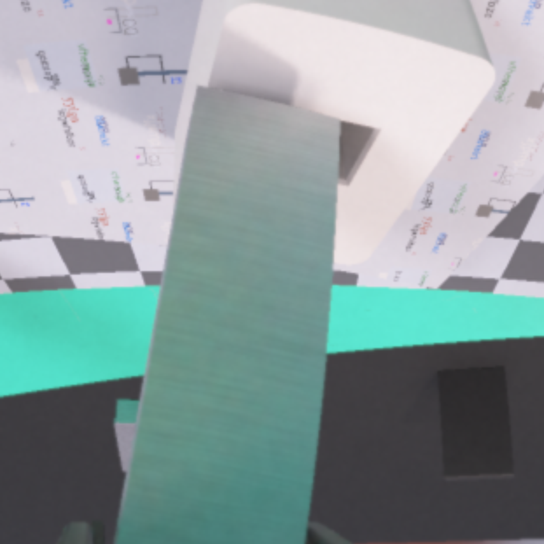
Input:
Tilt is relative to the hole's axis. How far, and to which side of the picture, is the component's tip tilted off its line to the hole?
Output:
7° to the right
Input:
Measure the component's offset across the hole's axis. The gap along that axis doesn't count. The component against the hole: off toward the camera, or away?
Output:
toward the camera
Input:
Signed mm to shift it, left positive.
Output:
-7 mm
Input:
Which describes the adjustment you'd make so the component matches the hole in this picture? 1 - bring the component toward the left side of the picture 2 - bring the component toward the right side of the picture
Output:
2
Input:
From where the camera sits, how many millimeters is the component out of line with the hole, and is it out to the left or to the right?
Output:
7 mm, to the left
